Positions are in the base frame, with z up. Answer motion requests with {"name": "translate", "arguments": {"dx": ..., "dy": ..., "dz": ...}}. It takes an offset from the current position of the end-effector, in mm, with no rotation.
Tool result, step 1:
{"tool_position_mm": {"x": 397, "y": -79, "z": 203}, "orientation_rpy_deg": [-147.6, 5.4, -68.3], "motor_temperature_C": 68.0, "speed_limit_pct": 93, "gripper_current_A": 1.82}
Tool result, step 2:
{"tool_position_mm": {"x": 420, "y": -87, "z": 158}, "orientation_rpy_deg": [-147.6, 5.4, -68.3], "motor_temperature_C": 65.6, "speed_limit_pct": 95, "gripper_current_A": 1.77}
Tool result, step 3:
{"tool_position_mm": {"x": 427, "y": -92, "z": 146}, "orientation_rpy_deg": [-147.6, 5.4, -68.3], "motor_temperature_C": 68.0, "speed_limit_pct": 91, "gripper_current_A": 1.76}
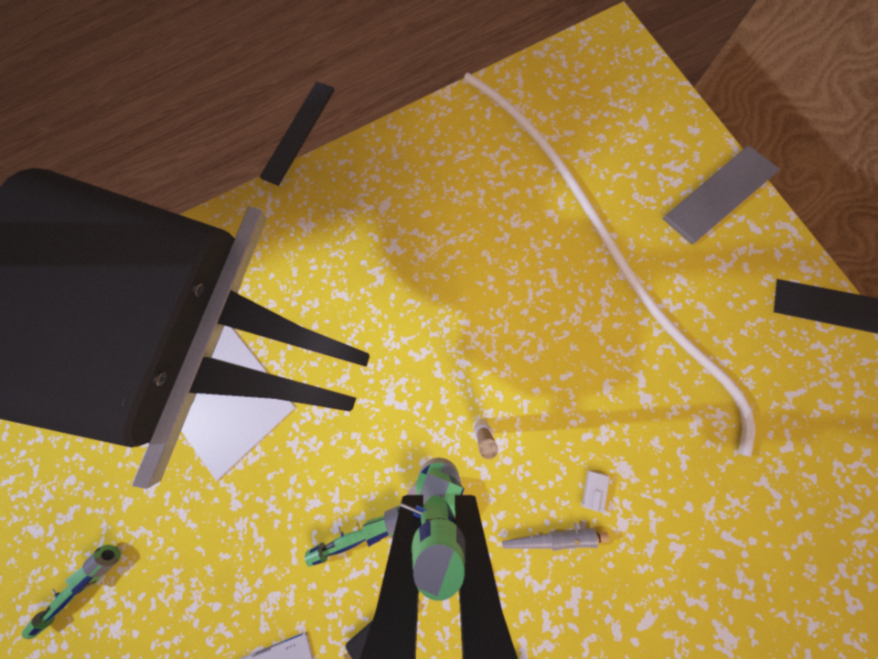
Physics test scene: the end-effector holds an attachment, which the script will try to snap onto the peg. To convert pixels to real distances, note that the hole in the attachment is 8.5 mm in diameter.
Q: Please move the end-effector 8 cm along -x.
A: {"name": "translate", "arguments": {"dx": -80, "dy": 0, "dz": 0}}
